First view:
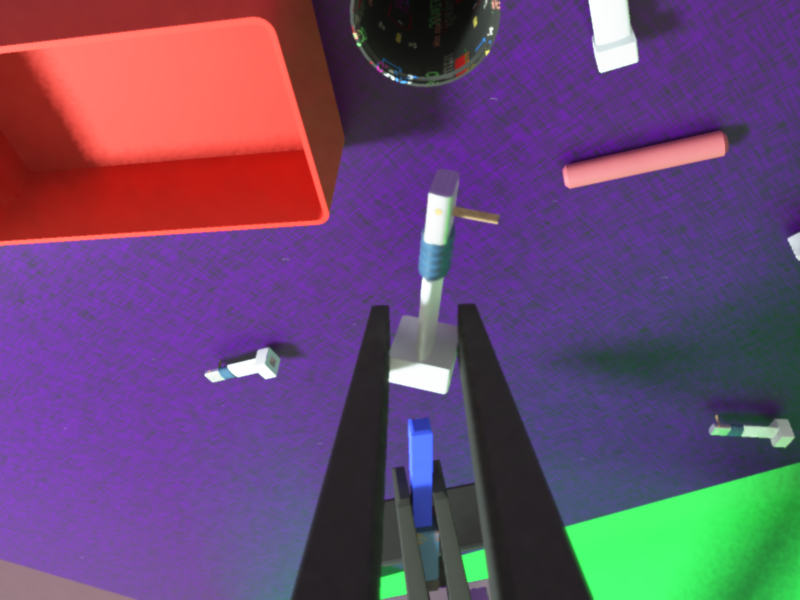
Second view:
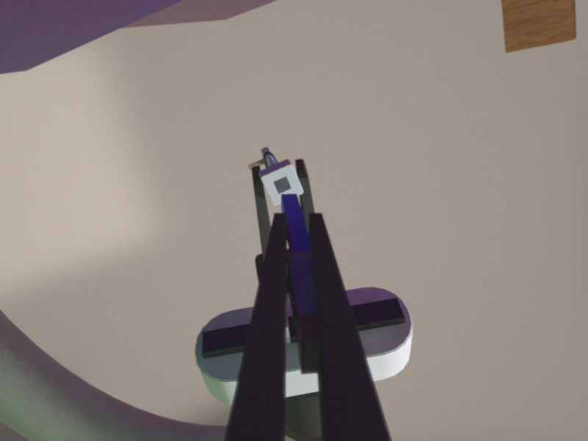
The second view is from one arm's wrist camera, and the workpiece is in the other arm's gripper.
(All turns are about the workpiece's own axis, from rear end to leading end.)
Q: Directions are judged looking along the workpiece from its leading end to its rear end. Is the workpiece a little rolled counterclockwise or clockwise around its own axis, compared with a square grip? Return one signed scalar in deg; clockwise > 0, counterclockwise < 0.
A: -14

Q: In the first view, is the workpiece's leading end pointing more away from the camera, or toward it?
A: away

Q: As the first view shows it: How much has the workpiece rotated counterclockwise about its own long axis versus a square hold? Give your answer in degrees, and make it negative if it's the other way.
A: -14
